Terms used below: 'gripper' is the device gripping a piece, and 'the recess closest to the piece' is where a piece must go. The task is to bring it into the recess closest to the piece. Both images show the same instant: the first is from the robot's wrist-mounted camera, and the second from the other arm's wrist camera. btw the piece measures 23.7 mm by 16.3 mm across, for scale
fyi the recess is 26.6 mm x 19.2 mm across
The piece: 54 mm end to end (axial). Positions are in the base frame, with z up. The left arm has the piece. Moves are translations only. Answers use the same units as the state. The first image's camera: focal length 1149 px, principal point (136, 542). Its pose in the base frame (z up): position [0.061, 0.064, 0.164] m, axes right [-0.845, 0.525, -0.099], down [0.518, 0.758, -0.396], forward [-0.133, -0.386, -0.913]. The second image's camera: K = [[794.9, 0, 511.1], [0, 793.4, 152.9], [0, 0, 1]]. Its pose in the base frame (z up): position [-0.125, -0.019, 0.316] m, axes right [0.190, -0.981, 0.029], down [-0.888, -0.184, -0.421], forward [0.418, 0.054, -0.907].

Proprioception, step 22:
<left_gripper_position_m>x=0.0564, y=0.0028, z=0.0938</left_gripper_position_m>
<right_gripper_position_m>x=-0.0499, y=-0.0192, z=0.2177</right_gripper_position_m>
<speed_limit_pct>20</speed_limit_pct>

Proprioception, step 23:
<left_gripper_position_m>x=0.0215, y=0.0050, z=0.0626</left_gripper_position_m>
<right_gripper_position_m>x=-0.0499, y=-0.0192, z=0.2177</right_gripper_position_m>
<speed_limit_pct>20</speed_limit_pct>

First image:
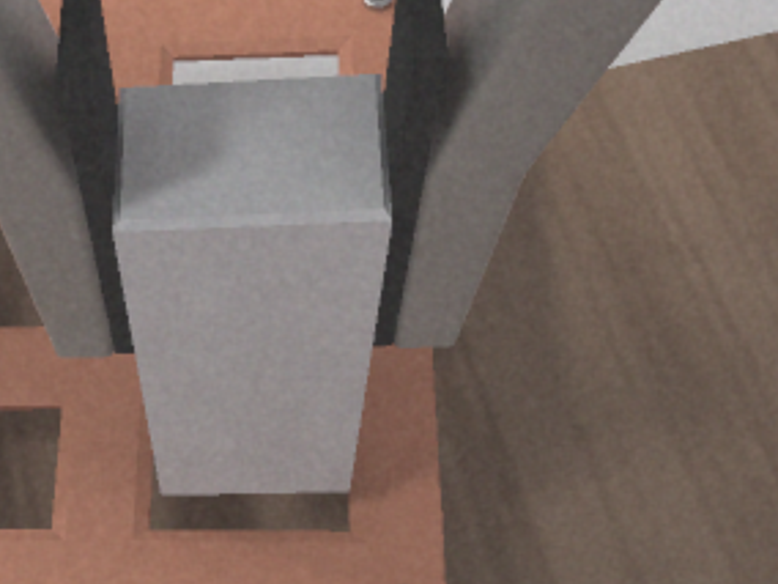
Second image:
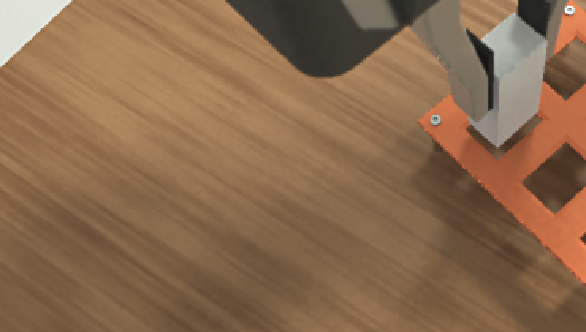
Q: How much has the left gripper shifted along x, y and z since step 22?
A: x=-0.0349, y=0.0022, z=-0.0312

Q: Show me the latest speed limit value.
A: 20%

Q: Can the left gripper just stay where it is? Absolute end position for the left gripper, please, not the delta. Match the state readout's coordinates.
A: x=0.0215, y=0.0050, z=0.0626

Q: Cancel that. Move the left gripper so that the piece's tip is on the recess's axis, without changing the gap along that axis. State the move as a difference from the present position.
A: x=0.0005, y=-0.0003, z=0.0000
